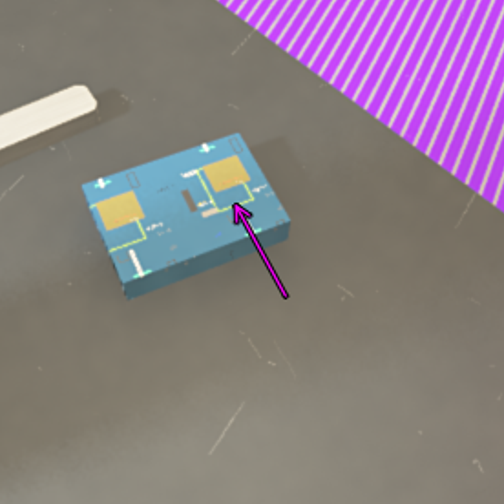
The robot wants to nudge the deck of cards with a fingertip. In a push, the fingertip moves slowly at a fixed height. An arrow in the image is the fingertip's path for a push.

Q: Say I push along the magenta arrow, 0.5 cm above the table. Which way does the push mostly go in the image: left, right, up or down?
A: up

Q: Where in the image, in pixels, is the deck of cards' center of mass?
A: [185, 212]

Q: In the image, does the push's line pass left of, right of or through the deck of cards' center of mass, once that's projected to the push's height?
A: Right of it

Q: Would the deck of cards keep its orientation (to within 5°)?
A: No.
